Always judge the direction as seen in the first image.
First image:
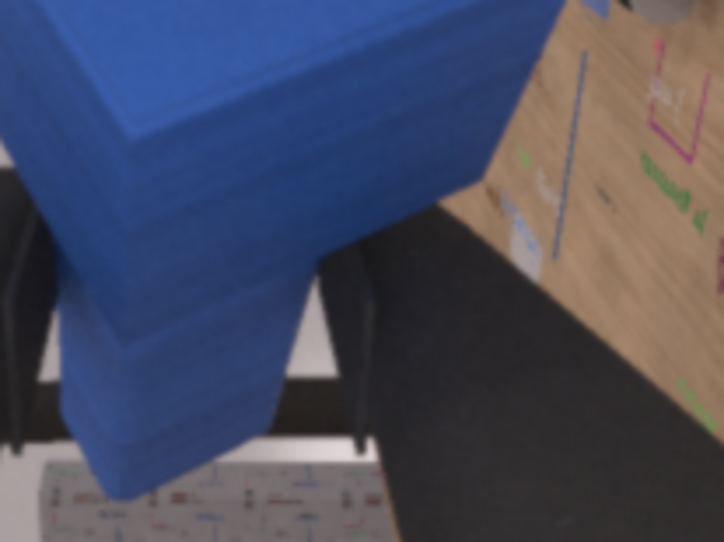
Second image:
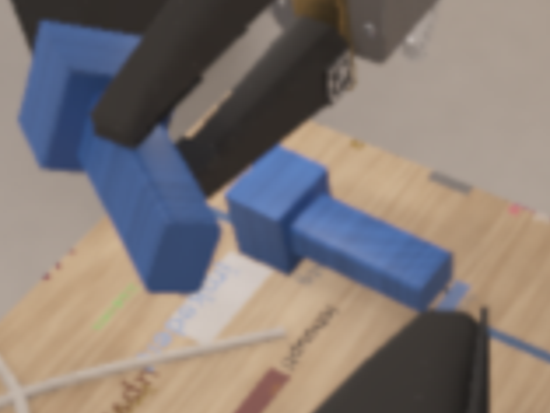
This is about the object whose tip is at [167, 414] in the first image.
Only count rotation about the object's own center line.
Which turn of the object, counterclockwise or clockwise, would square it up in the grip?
clockwise

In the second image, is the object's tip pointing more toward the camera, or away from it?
toward
